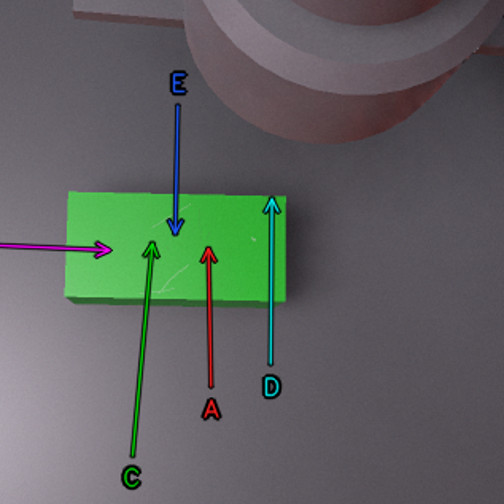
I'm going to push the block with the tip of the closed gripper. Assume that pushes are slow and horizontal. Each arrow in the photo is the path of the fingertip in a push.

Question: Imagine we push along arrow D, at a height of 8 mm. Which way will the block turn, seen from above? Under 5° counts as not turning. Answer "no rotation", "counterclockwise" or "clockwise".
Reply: counterclockwise
